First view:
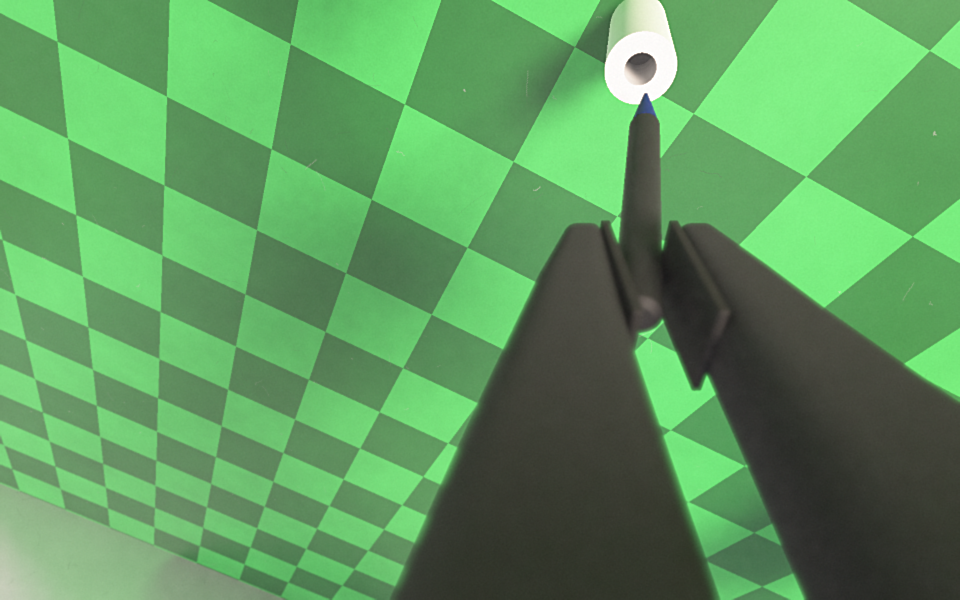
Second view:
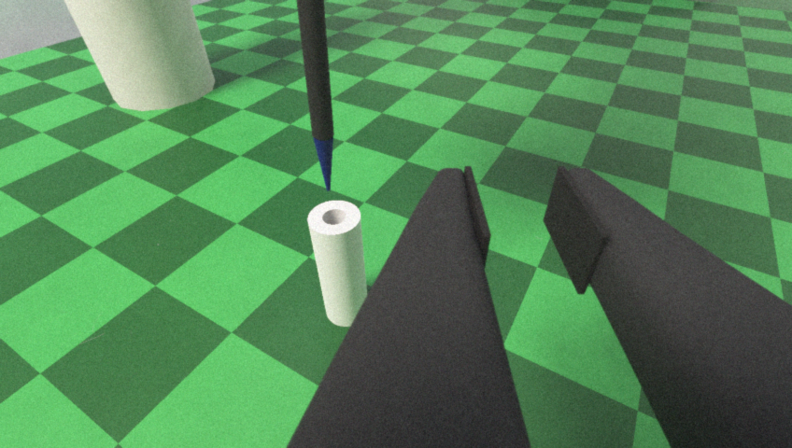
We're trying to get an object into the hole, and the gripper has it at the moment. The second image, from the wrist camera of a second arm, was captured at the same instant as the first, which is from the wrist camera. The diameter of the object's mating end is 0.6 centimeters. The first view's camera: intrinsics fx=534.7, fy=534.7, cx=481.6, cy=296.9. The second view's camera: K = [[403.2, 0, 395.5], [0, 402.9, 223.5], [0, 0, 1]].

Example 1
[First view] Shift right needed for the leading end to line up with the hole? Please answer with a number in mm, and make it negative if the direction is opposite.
-0.9

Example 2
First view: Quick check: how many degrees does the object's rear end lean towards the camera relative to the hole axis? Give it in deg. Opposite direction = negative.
-1

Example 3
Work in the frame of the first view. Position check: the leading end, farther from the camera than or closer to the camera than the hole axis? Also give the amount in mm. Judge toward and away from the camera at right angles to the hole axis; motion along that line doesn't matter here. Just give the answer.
farther, 3.9 mm

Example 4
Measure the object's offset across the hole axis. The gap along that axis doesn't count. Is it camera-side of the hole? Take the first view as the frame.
No.
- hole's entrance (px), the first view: (640, 69)
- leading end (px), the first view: (645, 94)
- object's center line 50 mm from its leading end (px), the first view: (641, 194)
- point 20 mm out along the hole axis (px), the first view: (641, 94)
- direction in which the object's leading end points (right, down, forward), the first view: [0.24, -0.63, 0.74]
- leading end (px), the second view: (328, 190)
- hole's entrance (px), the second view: (334, 216)
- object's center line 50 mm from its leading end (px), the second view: (312, 24)
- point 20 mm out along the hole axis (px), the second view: (327, 166)
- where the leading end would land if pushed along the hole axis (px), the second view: (331, 209)
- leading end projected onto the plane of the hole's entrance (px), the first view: (644, 84)
